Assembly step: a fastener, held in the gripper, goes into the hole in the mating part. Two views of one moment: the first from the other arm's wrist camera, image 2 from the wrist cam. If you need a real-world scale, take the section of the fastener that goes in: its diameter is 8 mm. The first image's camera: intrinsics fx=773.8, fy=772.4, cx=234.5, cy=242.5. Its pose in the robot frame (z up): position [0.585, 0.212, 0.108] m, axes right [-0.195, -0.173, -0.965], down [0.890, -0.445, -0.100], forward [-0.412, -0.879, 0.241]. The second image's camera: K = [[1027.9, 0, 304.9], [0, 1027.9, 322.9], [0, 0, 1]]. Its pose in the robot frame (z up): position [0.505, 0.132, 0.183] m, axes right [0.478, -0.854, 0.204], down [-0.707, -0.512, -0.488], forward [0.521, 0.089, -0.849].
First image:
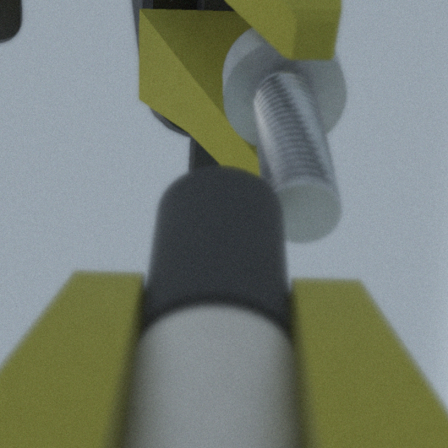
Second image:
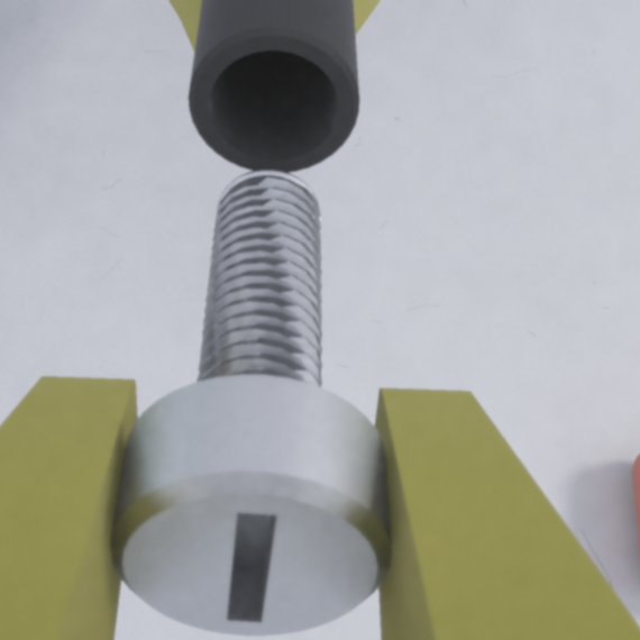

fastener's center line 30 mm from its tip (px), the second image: (251, 546)
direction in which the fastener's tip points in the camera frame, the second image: [0.01, -0.69, 0.72]
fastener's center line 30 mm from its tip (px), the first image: (281, 77)
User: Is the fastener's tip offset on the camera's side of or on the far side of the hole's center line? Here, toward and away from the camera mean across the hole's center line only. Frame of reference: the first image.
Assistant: far side
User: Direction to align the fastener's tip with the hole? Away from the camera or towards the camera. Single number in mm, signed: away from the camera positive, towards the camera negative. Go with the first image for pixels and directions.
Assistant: -1.1
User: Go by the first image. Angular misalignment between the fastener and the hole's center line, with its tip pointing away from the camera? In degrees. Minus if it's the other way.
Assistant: +1
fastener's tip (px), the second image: (268, 209)
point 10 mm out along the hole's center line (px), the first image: (221, 162)
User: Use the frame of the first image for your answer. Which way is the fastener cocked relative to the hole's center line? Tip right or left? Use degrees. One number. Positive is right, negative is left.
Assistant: +2
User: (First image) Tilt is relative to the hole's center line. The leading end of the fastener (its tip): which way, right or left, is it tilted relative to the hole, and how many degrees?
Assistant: Right, 2°
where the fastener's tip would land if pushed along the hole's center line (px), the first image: (304, 222)
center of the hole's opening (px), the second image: (274, 107)
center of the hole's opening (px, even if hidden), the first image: (220, 216)
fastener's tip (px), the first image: (303, 214)
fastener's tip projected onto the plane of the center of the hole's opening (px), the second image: (269, 198)
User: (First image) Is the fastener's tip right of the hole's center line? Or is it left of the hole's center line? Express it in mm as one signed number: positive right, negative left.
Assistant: +8.1
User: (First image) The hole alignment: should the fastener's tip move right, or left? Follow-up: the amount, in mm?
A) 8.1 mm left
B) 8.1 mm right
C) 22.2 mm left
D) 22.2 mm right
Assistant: A
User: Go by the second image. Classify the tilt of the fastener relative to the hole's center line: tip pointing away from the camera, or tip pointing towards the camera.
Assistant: away
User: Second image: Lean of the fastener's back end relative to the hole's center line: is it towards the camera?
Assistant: yes
